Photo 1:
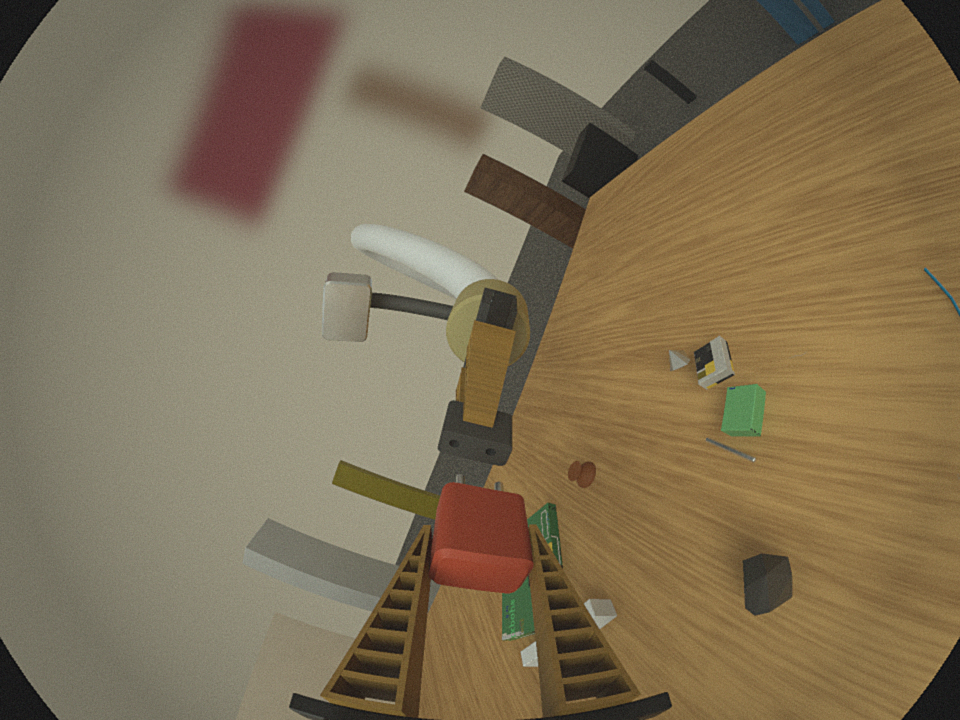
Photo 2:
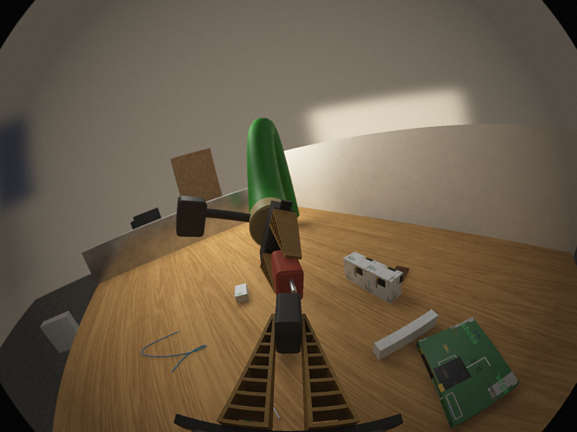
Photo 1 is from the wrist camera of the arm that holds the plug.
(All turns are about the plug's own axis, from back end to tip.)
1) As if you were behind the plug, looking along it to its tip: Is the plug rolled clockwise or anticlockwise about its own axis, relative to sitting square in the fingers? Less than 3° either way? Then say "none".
Clockwise
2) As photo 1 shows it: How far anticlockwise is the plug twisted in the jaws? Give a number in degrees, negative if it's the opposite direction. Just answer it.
-15
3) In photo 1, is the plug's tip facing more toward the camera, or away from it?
Away
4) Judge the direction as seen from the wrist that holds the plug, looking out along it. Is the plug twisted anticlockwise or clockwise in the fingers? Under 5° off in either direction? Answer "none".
Clockwise
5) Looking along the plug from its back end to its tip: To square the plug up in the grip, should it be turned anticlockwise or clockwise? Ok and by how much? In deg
15° anticlockwise
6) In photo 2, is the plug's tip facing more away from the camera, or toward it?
Toward
